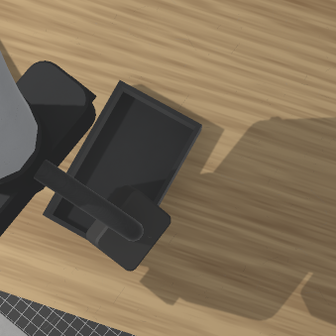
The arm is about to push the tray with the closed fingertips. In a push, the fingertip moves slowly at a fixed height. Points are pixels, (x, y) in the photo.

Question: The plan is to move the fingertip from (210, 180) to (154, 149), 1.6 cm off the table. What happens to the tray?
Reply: It slides, and turns counterclockwise by about 15° (seen from above).
